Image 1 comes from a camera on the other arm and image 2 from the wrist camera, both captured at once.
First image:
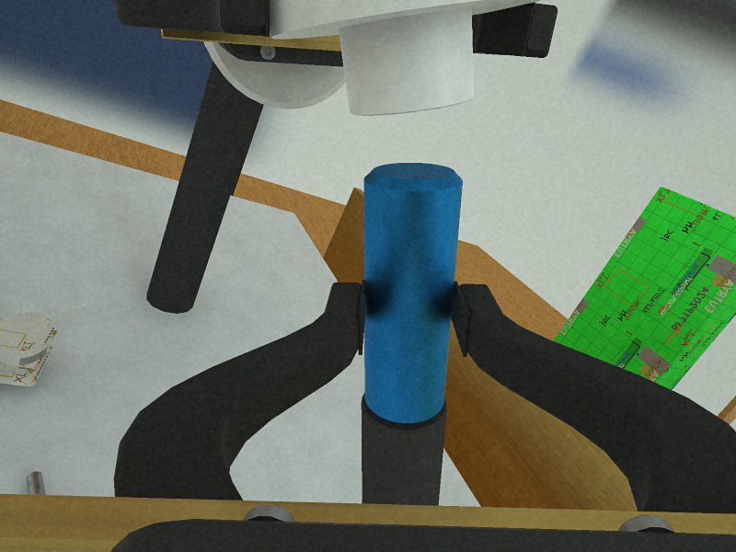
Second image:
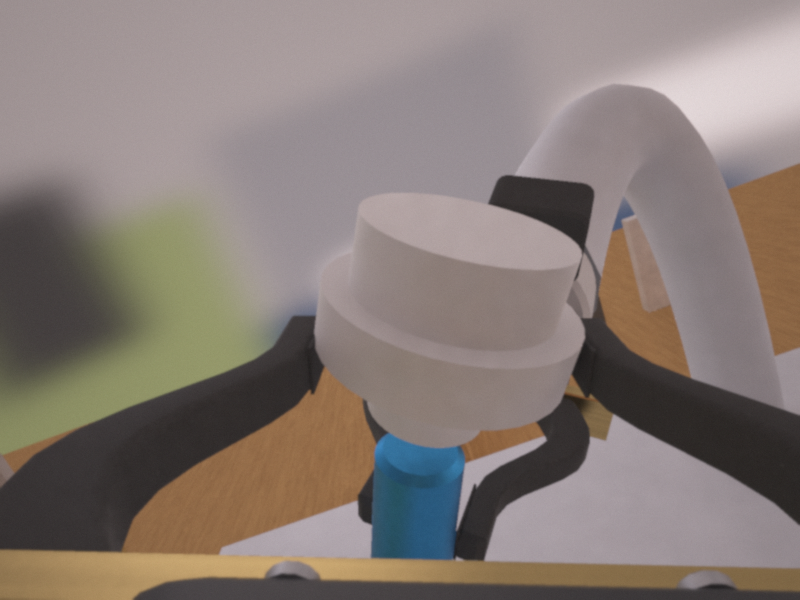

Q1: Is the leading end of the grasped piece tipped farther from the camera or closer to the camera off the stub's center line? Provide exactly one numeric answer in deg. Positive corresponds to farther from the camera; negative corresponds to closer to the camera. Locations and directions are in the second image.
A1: 1
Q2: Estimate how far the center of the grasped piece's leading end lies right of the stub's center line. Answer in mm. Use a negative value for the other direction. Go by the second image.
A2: 0.3
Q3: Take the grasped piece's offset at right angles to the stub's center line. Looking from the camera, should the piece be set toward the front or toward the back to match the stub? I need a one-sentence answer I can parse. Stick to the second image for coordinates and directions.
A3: It should be set toward the back.
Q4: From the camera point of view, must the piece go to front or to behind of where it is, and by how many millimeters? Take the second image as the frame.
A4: To behind, 2.5 mm
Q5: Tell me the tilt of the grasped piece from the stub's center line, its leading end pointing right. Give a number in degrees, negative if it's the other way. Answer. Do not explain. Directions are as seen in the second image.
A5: -7
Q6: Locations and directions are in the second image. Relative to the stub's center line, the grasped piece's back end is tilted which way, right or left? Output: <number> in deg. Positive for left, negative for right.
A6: -7
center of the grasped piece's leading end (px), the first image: [410, 105]
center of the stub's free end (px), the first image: [413, 170]
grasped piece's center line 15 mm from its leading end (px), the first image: [404, 29]
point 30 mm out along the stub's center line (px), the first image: [419, 22]
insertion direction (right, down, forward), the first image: [0.00, 0.91, 0.41]
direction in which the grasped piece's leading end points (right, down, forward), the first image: [0.12, 0.90, 0.43]
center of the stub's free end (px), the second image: [420, 448]
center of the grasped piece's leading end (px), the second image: [425, 407]
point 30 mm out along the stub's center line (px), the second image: [429, 342]
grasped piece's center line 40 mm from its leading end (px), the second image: [463, 247]
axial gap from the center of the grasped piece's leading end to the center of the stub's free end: 14.0 mm
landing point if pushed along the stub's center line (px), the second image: [421, 455]
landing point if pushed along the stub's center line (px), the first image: [408, 168]
